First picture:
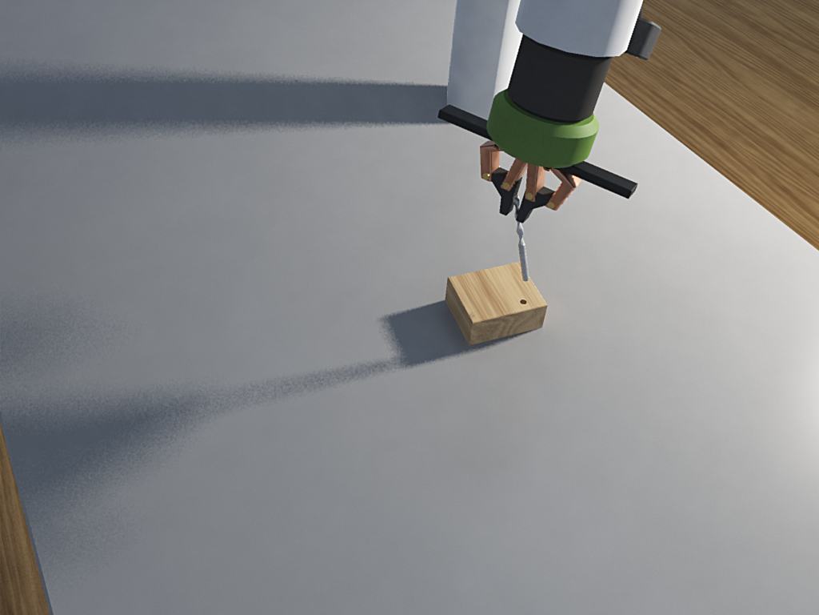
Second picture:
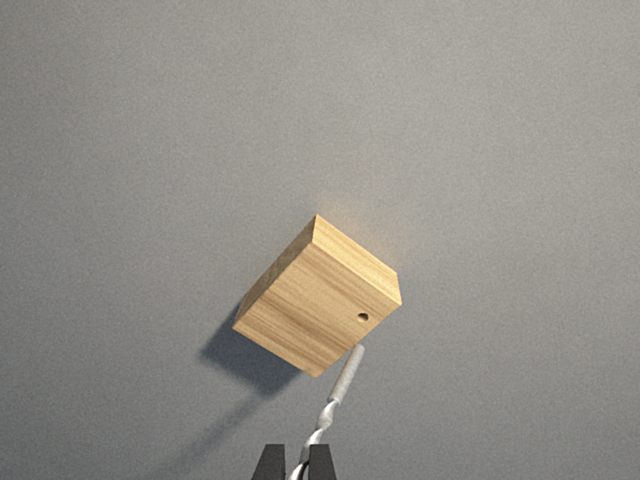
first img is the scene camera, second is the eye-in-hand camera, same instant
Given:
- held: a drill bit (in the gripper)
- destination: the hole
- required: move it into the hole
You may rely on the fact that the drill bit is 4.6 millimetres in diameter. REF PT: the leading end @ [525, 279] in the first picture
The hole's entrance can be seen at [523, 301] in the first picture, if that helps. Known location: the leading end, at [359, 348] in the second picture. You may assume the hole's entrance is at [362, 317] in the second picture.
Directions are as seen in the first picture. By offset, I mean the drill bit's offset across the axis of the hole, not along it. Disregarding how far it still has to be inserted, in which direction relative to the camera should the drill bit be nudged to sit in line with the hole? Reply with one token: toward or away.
toward
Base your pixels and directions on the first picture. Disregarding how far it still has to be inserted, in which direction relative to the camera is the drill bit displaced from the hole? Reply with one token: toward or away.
away
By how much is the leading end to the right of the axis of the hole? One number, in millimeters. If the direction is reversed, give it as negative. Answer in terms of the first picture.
-1.5
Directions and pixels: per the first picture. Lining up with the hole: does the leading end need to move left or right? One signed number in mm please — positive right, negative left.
1.5
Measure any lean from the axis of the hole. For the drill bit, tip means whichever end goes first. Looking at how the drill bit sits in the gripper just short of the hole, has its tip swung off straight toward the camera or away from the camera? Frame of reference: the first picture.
Its tip has swung 10.4° toward the camera.
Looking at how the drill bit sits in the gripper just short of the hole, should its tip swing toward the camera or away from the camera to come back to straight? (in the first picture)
Its tip should swing 10.4° away from the camera.
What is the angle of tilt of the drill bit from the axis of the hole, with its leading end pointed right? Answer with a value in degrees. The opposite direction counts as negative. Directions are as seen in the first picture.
16.0
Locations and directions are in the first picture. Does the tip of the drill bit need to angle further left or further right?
Further left
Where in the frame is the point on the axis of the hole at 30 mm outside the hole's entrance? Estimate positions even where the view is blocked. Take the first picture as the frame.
[529, 271]
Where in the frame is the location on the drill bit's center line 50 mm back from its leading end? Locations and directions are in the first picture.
[518, 216]
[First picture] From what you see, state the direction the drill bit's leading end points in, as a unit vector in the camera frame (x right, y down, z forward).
[0.18, 0.82, 0.54]
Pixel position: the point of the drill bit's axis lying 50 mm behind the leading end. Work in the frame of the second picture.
[307, 456]
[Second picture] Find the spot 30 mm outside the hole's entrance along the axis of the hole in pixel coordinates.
[365, 370]
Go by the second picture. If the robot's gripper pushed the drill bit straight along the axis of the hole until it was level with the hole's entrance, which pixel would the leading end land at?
[358, 314]
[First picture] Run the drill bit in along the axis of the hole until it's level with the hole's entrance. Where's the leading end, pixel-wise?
[521, 299]
